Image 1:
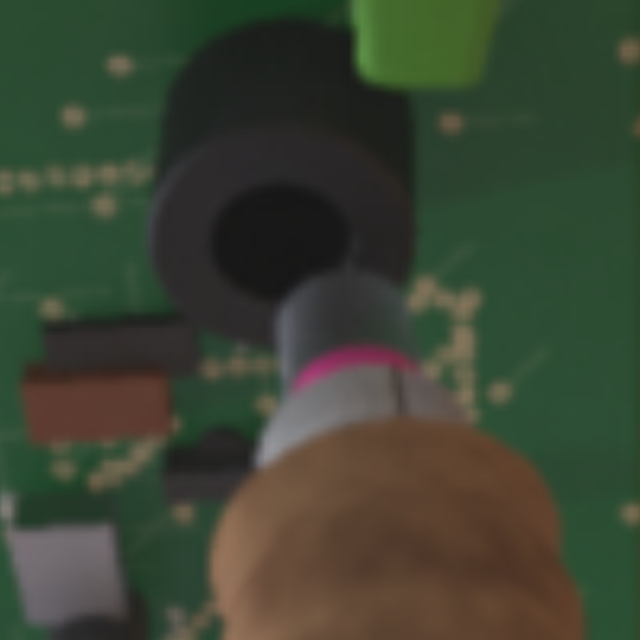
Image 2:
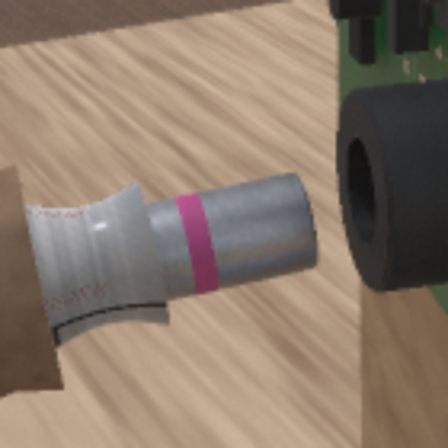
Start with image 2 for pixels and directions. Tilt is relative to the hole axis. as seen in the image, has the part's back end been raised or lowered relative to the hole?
it's been lowered.
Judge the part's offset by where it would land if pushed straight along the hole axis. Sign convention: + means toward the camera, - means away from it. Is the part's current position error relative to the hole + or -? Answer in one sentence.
The error is -.
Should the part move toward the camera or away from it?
toward
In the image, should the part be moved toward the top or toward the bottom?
Top
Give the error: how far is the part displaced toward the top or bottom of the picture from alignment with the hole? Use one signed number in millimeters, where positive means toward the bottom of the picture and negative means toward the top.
+1.9 mm
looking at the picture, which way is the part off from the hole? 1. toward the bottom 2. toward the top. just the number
1
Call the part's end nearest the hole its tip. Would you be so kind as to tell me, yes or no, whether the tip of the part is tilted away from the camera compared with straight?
No
